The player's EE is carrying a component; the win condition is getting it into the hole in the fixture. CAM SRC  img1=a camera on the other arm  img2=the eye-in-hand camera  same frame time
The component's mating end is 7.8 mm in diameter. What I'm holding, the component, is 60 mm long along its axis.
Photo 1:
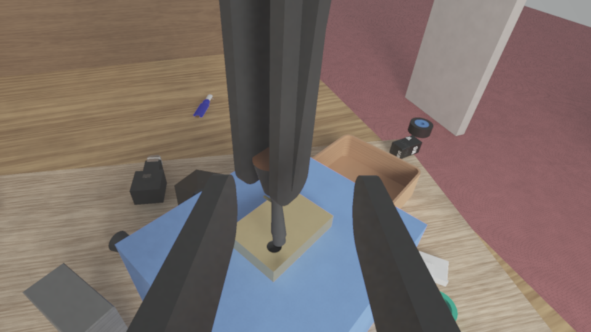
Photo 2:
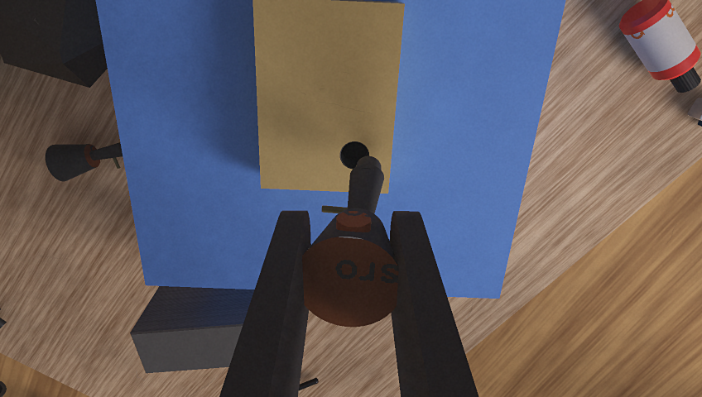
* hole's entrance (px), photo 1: (274, 246)
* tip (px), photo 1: (279, 241)
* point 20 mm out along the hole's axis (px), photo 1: (274, 225)
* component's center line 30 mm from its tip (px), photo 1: (276, 204)
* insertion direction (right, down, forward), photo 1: [-0.06, 0.76, 0.65]
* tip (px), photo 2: (368, 167)
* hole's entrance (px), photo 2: (354, 155)
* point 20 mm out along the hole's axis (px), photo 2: (354, 179)
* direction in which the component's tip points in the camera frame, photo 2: [0.10, -0.42, 0.90]
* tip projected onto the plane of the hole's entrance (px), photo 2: (367, 157)
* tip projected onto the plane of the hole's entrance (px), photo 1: (278, 250)
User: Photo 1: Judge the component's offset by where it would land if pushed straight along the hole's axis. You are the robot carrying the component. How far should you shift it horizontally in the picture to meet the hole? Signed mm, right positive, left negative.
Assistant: -2.9 mm
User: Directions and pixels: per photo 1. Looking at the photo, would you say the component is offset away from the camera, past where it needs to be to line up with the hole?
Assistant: No
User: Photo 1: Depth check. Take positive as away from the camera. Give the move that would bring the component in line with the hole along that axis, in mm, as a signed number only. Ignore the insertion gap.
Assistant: +3.1
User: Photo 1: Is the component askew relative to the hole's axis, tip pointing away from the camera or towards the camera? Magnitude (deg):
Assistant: towards, 3.7 degrees
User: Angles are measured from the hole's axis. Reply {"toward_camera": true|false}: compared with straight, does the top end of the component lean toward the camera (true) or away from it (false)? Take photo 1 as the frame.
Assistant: {"toward_camera": false}
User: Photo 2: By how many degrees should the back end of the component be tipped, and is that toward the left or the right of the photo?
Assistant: 5.5°, toward the right.
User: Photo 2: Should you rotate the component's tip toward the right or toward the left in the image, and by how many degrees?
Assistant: Toward the left, 5.5°
